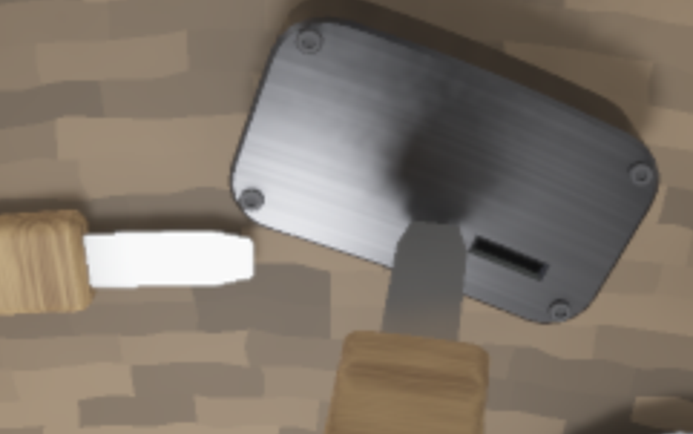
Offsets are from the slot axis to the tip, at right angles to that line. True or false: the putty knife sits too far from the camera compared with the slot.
False
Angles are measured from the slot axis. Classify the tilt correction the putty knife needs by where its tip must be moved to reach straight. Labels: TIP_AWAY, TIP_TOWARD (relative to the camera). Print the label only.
TIP_AWAY
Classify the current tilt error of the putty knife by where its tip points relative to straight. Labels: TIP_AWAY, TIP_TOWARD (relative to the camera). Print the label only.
TIP_TOWARD
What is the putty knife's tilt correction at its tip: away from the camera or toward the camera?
The tip needs 11° away from the camera.
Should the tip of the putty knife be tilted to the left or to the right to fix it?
The tip should be tilted to the left.
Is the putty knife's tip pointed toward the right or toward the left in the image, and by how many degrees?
Toward the right, 8°
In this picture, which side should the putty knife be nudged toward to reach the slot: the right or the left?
It should be nudged toward the right.
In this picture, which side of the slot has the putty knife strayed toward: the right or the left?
It has strayed toward the left.
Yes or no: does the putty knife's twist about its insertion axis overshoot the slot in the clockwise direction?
No
